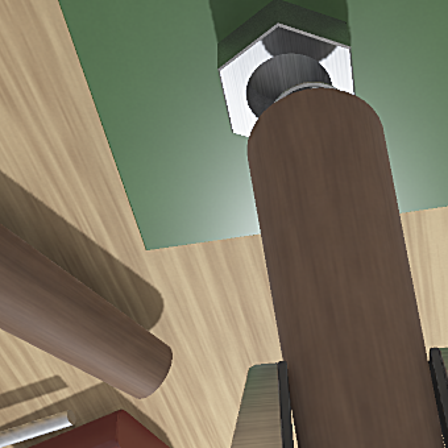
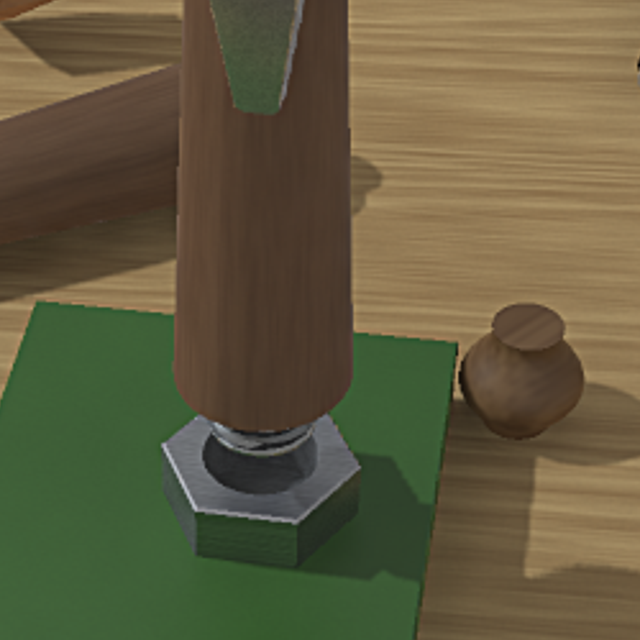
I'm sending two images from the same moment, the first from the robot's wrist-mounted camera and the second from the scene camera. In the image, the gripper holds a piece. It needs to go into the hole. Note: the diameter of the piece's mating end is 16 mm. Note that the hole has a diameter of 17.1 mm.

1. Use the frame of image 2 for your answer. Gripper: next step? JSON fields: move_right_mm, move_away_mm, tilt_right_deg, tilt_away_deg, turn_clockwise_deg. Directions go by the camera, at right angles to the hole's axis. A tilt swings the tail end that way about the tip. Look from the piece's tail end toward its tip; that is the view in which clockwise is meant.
{"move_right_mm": -0.2, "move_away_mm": 3.5, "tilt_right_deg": 0, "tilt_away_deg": 2, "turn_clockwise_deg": 0}
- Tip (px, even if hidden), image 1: (309, 116)
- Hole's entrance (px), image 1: (289, 92)
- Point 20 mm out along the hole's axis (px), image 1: (295, 154)
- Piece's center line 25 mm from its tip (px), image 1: (325, 201)
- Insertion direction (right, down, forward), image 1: [-0.03, -0.73, 0.68]
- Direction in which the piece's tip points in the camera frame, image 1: [-0.06, -0.73, 0.68]
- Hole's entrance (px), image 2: (260, 454)
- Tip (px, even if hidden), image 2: (262, 420)
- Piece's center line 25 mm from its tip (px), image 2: (263, 286)
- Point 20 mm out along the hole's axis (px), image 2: (262, 350)
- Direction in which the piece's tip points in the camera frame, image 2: [0.07, 0.64, 0.76]
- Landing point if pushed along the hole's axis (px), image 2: (261, 470)
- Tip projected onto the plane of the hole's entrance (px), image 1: (306, 86)
